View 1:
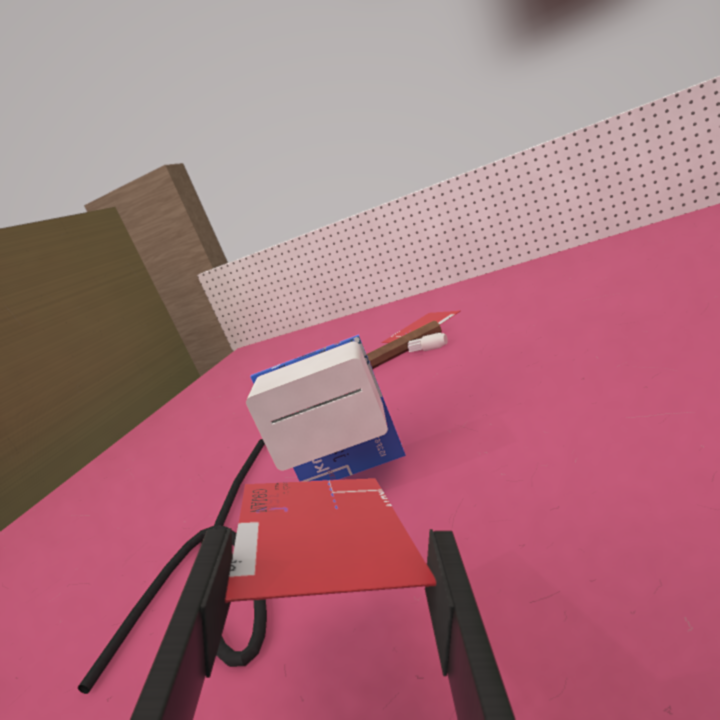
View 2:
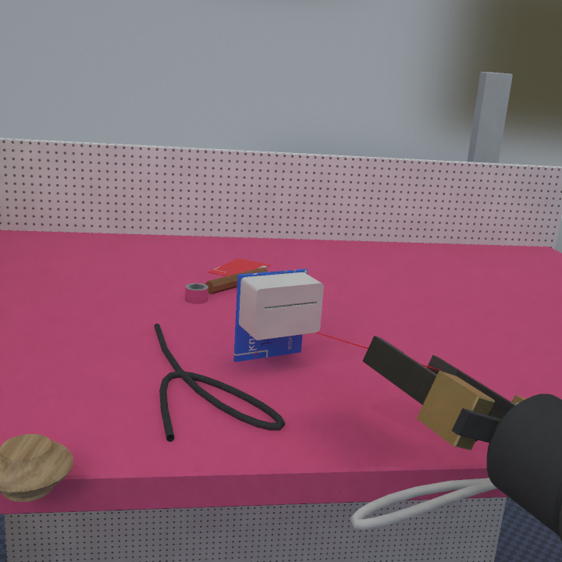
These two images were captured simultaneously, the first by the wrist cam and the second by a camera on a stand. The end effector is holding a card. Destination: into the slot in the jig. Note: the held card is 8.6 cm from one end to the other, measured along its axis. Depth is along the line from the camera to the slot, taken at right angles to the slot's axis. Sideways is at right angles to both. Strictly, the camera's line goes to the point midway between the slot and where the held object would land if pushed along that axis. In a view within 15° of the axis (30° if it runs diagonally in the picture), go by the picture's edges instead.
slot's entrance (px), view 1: [316, 406]
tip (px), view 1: [311, 482]
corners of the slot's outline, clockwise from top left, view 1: [272, 421], [359, 389], [360, 391], [273, 423]
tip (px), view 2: [338, 339]
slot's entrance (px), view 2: [291, 305]
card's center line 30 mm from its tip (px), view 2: [364, 347]
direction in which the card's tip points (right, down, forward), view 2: [-0.62, -0.15, 0.77]
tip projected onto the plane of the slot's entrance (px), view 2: [292, 306]
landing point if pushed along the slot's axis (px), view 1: [319, 407]
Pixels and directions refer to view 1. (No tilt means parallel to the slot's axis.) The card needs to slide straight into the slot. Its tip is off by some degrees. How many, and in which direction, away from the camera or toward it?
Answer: 12 degrees, away from the camera.
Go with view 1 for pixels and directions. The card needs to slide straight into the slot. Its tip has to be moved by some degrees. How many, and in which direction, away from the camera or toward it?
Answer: 12 degrees, toward the camera.
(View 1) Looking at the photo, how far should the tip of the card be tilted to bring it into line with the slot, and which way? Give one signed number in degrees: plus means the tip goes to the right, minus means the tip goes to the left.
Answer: 6°
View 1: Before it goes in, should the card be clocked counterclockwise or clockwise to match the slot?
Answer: counterclockwise
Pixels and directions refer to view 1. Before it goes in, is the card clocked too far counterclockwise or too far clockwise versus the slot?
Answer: clockwise
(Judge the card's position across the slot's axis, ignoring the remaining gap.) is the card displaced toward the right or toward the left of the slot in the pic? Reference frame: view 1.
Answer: toward the right
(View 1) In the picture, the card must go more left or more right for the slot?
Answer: More left
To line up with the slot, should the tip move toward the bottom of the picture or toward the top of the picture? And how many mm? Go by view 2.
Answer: 0 mm
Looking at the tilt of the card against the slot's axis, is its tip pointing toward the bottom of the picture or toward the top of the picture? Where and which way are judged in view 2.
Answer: down
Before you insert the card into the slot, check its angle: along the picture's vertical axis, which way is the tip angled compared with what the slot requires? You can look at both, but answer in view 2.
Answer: Down
